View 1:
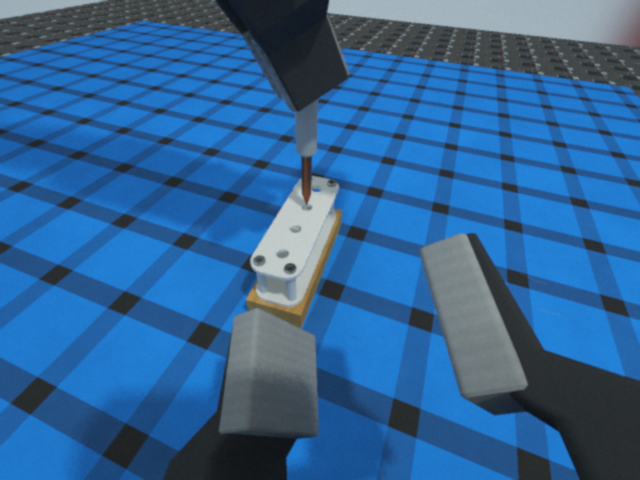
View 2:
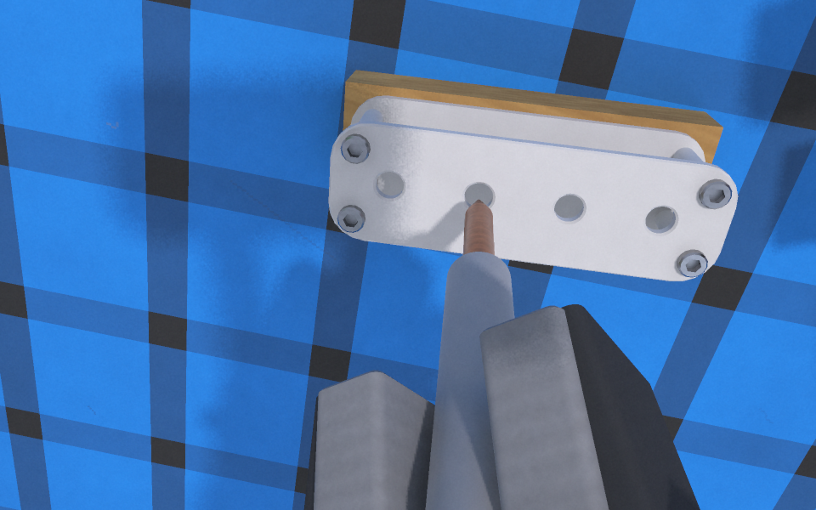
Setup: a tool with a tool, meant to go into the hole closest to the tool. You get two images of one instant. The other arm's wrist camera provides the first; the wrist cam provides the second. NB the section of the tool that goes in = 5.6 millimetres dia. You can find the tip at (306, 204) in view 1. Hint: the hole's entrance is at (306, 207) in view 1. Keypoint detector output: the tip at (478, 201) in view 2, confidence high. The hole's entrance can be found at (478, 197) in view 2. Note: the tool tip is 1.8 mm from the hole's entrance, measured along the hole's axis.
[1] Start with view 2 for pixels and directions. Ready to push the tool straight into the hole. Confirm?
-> Yes. It's lined up and straight, so slide it straight in.
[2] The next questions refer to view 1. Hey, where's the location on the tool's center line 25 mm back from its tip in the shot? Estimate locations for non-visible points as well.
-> (306, 168)
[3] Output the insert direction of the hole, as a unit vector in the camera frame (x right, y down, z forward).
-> [-0.03, 0.70, 0.71]
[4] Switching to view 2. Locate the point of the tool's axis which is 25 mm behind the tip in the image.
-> (478, 253)
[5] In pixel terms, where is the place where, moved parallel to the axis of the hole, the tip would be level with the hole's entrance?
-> (478, 198)
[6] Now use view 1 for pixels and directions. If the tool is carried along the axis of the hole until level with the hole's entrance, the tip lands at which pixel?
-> (306, 207)
